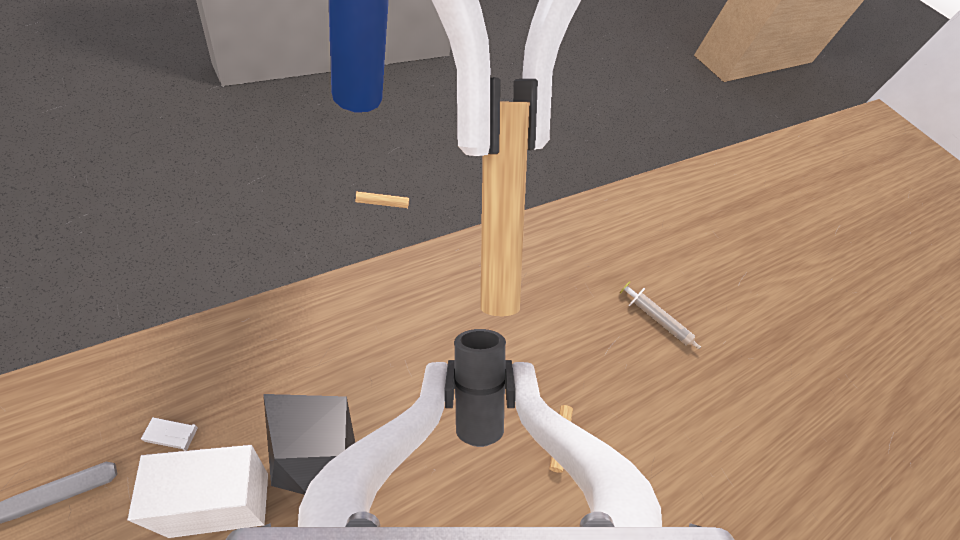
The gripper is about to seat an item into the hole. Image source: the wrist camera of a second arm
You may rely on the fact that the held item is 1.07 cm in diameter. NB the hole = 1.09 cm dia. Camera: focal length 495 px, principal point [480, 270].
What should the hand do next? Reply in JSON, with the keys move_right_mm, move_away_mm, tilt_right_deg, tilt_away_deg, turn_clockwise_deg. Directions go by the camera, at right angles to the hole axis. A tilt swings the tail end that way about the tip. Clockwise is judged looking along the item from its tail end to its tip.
{"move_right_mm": -5.4, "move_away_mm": 1.9, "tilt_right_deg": -1, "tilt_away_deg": 0, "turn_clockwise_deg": 0}
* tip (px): [500, 307]
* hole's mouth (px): [480, 339]
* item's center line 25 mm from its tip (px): [502, 216]
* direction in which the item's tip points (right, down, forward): [-0.01, 0.94, 0.34]
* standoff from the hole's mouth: 11 mm
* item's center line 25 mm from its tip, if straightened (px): [501, 216]
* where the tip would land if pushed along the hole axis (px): [499, 343]
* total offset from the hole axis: 6 mm
